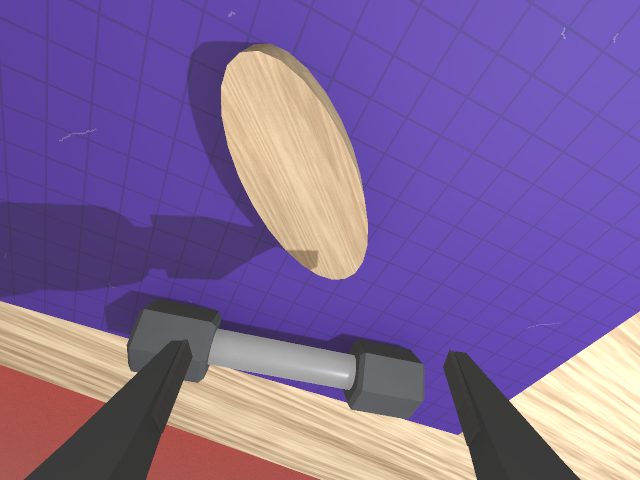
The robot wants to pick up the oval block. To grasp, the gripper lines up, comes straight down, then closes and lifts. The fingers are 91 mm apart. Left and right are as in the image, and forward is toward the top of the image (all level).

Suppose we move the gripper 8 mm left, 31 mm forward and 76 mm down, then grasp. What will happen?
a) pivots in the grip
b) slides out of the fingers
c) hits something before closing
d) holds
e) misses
d
